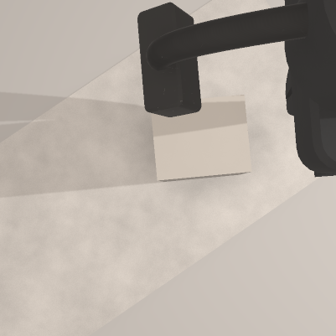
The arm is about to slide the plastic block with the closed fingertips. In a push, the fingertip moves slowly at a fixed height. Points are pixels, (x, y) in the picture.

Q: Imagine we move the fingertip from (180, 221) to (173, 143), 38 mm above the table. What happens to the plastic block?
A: It slides, and turns clockwise by about 40° (seen from above).
